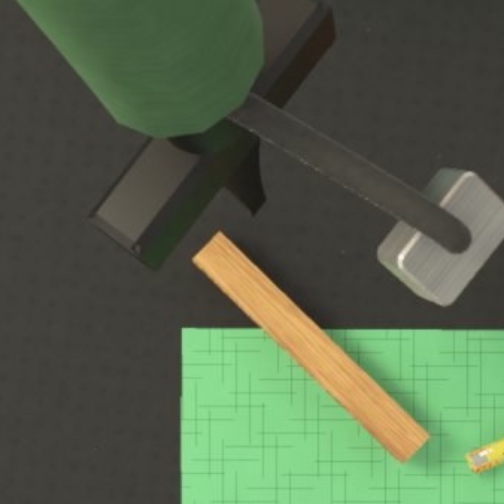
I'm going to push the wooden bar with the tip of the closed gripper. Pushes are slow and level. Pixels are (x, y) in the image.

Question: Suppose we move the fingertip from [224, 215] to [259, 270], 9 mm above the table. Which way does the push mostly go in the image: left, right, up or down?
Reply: down

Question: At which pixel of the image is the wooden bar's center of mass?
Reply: [309, 347]

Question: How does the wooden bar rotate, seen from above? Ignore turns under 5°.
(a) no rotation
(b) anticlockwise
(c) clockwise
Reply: a
